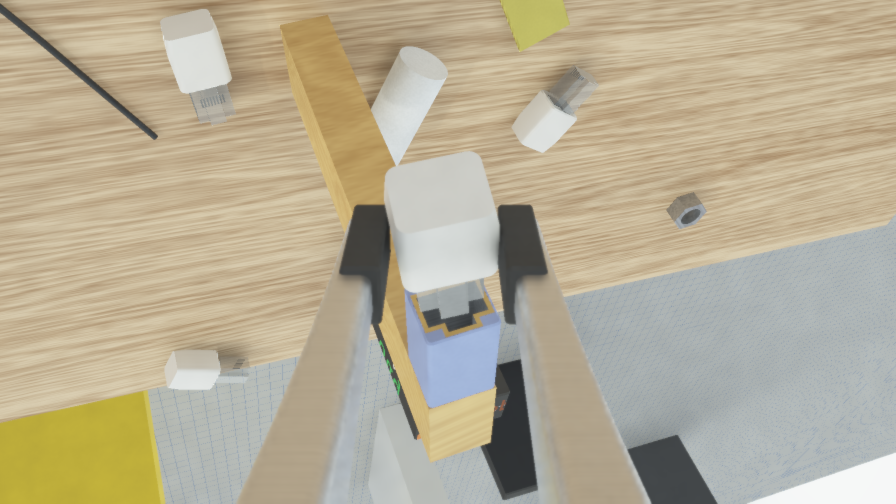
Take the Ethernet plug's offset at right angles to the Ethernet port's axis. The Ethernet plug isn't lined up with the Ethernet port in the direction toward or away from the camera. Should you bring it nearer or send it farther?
Farther
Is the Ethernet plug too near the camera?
Yes
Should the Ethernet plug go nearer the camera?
No
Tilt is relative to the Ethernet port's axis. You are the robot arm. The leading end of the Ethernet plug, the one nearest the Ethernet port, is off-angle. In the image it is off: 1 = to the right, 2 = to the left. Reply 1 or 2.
1
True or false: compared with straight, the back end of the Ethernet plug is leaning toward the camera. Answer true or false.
true
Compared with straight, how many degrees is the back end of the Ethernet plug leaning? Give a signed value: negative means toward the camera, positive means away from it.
-12°
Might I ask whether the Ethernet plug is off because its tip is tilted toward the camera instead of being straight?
No
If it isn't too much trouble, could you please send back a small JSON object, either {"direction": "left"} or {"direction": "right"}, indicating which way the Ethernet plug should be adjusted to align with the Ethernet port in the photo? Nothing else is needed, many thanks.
{"direction": "right"}
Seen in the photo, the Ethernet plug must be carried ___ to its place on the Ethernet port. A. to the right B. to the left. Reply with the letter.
A
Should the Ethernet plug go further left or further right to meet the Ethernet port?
right
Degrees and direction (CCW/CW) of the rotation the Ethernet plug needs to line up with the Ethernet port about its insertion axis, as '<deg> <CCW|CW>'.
8 CCW
